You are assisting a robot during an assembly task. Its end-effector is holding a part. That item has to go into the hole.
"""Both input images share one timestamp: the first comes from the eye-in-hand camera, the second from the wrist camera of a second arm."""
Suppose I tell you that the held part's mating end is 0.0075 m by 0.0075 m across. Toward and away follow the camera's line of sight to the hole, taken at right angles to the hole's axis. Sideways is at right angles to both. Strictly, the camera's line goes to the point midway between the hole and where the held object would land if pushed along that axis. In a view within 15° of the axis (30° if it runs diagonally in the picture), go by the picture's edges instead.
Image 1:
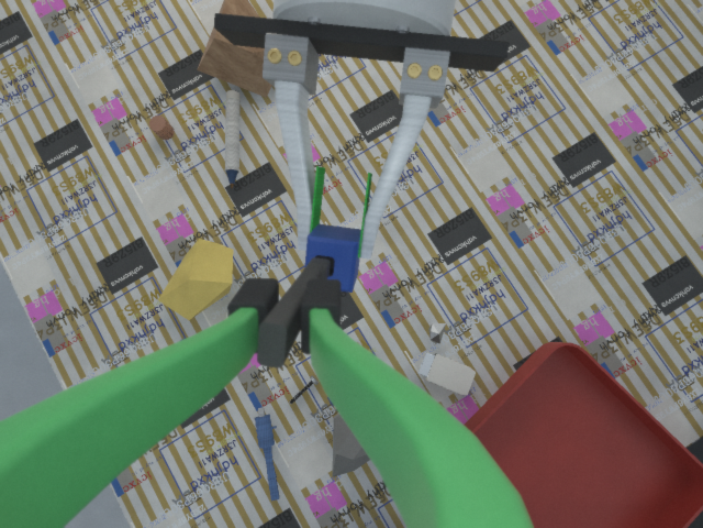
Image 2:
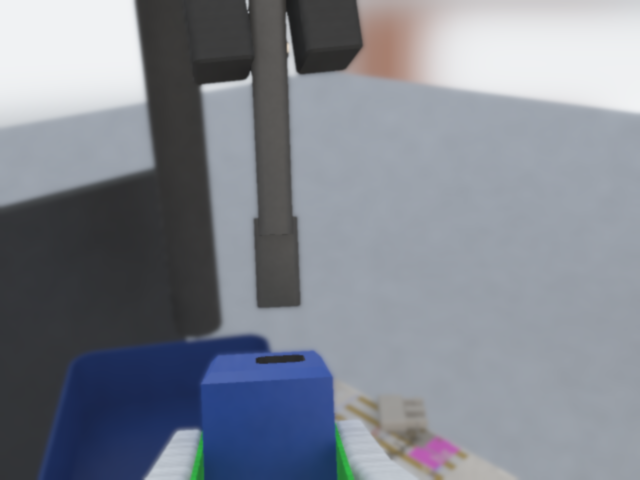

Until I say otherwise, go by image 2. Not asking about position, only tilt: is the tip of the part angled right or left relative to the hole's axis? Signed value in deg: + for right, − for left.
0

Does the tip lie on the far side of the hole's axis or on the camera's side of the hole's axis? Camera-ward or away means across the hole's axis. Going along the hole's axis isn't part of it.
camera's side

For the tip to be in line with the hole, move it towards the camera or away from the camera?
away

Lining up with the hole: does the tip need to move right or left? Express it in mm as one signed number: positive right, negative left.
-0.1

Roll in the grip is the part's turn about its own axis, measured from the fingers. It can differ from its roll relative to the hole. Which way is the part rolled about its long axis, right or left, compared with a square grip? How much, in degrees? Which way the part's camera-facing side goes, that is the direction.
left, 6°

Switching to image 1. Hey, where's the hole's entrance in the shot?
[323, 266]

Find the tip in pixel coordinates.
[320, 267]

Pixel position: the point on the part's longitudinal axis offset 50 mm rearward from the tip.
[290, 315]

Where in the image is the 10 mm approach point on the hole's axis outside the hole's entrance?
[319, 272]

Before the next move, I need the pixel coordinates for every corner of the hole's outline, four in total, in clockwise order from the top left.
[314, 254], [335, 257], [333, 277], [312, 274]

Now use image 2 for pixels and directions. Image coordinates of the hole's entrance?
[280, 359]

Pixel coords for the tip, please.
[278, 306]

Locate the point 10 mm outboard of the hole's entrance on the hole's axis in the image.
[277, 301]

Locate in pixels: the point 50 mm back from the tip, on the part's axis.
[267, 16]

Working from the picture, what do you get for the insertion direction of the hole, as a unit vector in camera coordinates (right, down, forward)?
[0.04, 1.00, -0.02]

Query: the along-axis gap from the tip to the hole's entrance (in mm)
9.3 mm

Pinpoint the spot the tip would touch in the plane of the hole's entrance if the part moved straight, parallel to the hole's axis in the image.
[280, 360]

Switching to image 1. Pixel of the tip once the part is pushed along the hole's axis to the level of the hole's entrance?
[324, 261]
